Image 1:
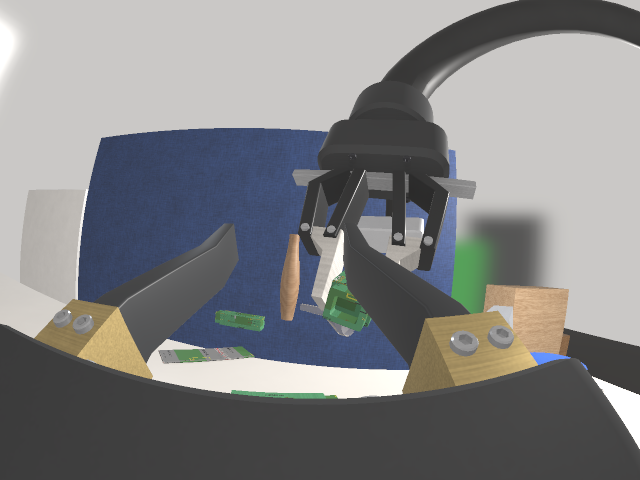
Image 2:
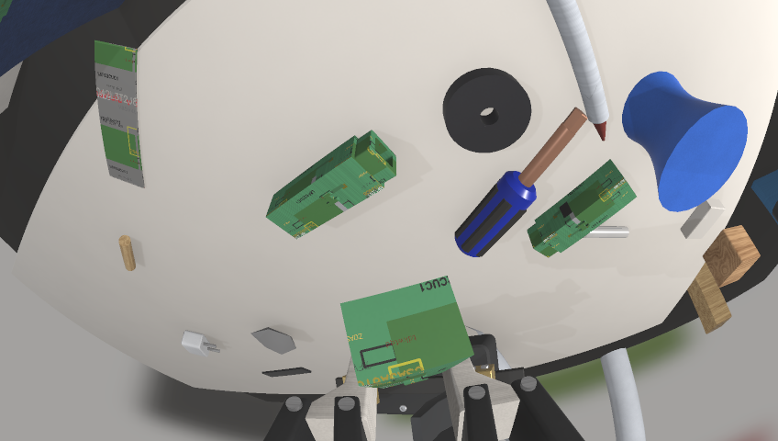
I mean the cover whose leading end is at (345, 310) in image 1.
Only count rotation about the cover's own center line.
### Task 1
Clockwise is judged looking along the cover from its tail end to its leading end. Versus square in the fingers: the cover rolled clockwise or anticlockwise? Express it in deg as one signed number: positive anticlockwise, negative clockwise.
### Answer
+10
